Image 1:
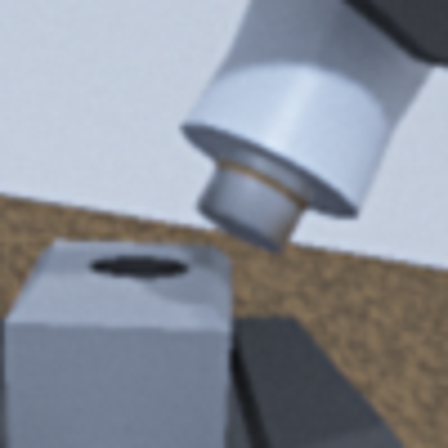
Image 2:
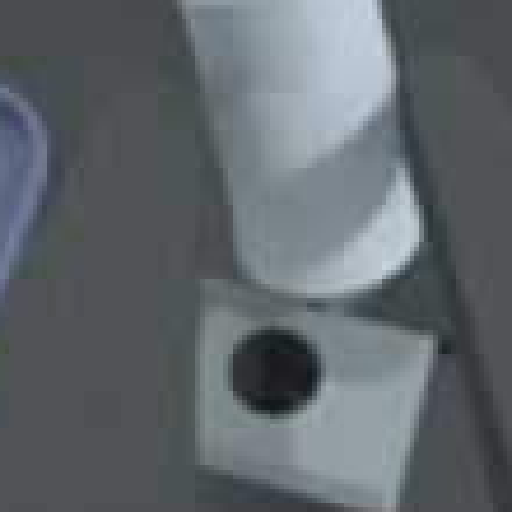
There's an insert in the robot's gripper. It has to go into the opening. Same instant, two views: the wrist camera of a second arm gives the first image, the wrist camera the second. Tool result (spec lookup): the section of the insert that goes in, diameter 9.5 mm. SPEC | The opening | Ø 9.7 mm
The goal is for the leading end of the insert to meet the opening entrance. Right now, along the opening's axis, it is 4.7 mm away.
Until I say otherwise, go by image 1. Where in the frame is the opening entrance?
[139, 267]
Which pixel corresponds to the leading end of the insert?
[238, 230]
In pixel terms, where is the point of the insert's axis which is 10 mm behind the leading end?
[288, 134]
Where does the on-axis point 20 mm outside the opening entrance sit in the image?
[146, 54]
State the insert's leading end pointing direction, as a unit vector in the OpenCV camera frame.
[-0.46, 0.89, 0.06]
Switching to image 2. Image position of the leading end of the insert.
[337, 284]
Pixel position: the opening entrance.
[274, 371]
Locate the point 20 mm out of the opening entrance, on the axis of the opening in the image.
[281, 300]
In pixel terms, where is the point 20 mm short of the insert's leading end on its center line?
[305, 123]
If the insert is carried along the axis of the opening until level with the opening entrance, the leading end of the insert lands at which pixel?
[334, 301]
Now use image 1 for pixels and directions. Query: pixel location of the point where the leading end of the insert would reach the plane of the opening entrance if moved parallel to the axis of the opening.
[235, 280]
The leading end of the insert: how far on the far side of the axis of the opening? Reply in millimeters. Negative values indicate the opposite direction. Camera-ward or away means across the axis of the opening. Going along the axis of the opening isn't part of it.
-4
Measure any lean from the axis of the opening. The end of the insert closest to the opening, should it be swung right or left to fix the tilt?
It should be swung right.
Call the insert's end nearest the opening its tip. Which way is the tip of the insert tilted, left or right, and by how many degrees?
Left, 25 degrees
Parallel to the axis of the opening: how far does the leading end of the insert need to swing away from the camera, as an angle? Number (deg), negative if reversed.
+21
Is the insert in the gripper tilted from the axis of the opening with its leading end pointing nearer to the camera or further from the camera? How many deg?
nearer, 21°
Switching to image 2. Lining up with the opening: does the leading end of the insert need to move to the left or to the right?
left
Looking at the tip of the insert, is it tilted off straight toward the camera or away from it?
Toward
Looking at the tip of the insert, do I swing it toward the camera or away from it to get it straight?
Away
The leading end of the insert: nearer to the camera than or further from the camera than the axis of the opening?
further
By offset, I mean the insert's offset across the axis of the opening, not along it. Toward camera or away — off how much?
9 mm away from the camera.
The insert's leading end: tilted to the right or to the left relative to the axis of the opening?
right
